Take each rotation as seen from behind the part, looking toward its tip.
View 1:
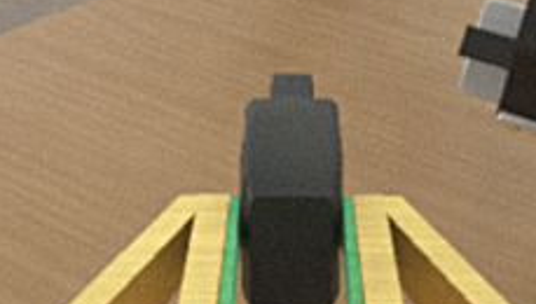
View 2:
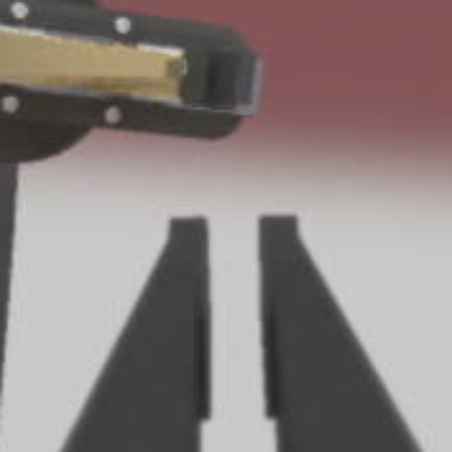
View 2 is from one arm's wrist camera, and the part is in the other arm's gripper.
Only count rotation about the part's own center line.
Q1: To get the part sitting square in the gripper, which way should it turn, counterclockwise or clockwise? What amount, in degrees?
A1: 0°
